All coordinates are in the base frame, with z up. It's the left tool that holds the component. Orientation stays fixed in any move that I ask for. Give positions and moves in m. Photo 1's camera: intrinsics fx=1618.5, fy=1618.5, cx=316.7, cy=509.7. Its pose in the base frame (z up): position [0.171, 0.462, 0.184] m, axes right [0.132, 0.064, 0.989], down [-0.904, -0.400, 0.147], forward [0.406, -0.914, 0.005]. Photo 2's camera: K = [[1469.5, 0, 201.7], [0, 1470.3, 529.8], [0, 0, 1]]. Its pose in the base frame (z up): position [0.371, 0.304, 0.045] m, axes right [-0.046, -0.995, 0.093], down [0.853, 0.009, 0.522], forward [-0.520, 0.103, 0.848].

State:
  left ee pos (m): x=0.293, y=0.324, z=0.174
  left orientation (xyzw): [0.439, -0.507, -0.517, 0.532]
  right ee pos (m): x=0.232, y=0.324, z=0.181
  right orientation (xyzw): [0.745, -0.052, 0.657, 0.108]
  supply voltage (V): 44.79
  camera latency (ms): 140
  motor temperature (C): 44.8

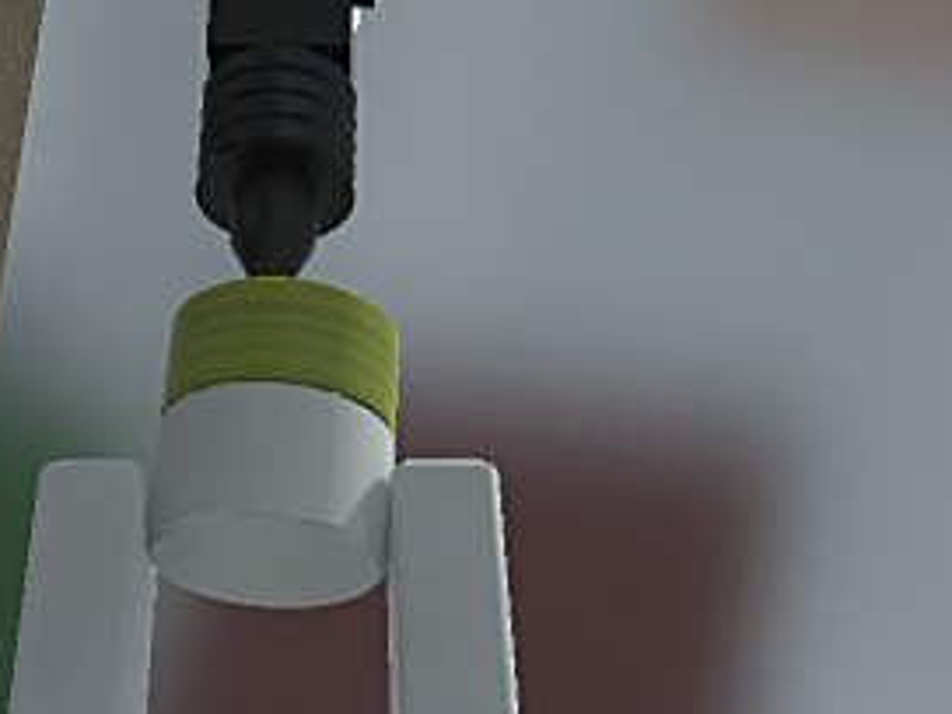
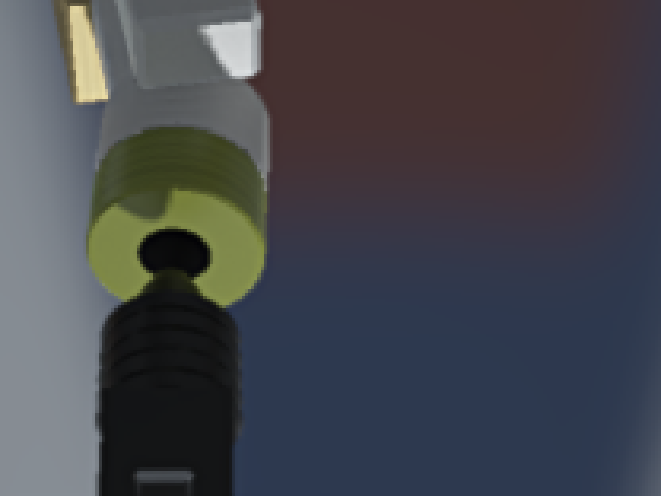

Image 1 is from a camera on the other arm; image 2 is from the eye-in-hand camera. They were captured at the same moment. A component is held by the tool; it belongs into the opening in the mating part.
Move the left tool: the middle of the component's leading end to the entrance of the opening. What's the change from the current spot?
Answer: x=-0.007, y=0.000, z=0.002

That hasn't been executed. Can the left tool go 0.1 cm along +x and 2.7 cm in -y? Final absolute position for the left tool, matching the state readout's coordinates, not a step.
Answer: x=0.294, y=0.297, z=0.174
